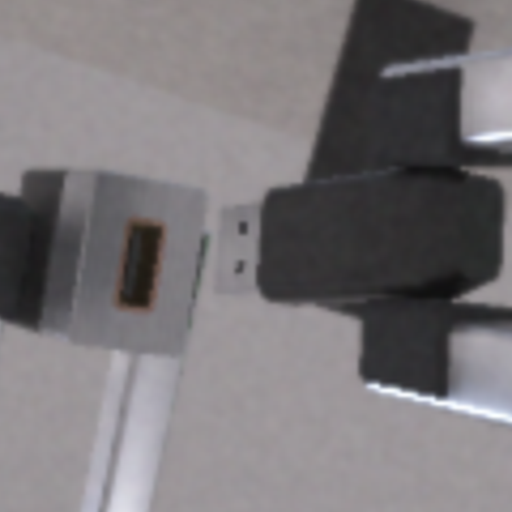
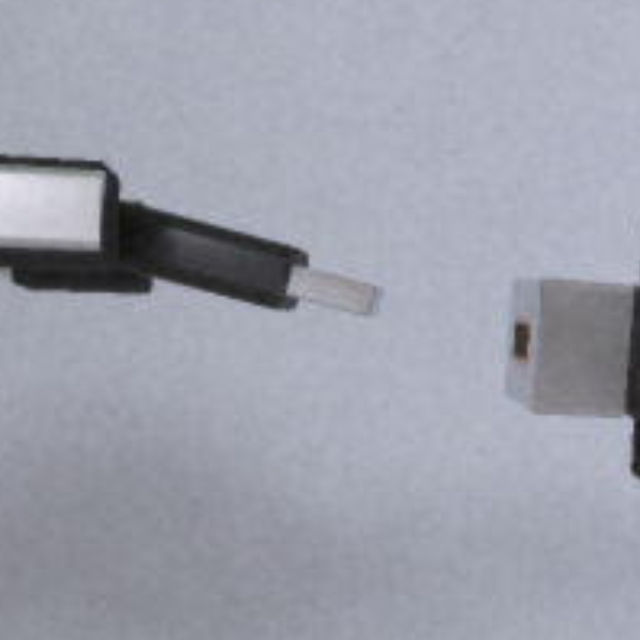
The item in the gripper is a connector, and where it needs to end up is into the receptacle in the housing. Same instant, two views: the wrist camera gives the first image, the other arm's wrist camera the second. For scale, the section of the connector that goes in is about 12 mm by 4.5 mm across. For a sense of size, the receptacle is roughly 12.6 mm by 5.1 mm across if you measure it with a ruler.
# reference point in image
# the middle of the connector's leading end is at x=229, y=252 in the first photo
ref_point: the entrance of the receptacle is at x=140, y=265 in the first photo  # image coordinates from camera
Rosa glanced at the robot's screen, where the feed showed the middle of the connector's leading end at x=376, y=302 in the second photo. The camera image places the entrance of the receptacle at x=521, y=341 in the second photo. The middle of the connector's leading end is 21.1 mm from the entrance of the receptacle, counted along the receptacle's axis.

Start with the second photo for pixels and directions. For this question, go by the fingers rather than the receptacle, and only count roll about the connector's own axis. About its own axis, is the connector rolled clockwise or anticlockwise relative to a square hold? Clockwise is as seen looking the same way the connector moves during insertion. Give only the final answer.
Clockwise

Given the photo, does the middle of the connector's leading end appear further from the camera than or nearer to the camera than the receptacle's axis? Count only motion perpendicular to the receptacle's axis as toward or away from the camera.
Further

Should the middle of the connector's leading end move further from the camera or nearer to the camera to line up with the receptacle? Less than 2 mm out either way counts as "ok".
Nearer

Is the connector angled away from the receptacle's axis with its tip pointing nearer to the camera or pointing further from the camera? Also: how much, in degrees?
Nearer, 8°

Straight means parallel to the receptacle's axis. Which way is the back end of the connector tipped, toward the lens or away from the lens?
Away from the lens

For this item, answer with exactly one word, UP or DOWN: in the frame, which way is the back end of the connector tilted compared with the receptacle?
UP

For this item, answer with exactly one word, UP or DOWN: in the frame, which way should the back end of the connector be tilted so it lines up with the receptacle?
DOWN
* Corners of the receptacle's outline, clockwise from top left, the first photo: x=131, y=221, x=162, y=226, x=149, y=309, x=117, y=304
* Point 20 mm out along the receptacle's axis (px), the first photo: x=194, y=274
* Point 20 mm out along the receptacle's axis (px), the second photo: x=383, y=332
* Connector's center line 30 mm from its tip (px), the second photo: x=170, y=247
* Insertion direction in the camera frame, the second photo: [0.97, 0.05, 0.24]
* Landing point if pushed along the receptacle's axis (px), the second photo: x=518, y=313
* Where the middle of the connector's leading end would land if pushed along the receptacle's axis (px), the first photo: x=169, y=245

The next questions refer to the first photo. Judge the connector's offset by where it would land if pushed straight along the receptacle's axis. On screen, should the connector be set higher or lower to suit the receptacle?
lower
